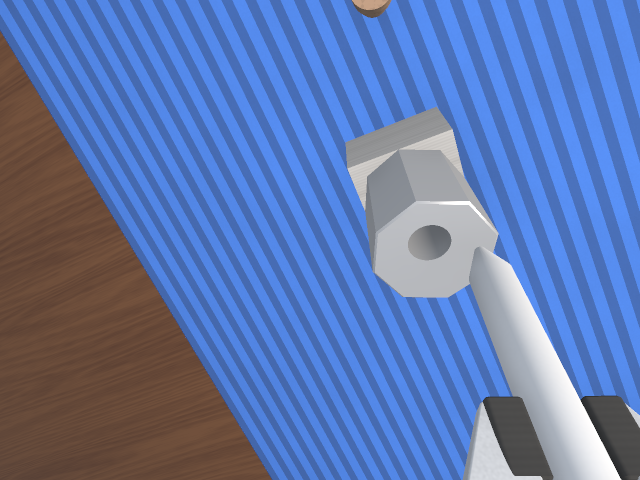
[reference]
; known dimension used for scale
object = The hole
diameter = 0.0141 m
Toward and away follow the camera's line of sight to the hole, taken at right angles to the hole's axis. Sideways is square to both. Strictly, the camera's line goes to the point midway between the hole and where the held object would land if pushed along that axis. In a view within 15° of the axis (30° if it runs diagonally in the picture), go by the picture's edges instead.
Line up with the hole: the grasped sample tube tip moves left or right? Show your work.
Tip at (479, 250), hole at (429, 243)
Gap along the axis ≈ 3.9 mm
Pushed straight in, it lands at (475, 243)
Its miss has a component of 42.8 px right
Scale that way ≈ 3.17 px/mm
Offset = 42.8 / 3.17 = 13.5 mm
Answer: left
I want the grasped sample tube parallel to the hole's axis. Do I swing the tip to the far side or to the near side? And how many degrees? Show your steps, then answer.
Tip at (479, 250)
50 mm back along its center line: (544, 396)
If it were straight, that would be at (547, 383)
The difference has a component of 12.7 px to the far side
At about 2.66 px/mm, that's 12.7 / 2.66 = 4.8 mm
Its rear end leans asin(4.8 / 50) = 6° that way, so its tip points to the near side
Answer: 6 degrees to the far side
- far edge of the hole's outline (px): (436, 258)
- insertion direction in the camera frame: [0.02, -0.56, 0.83]
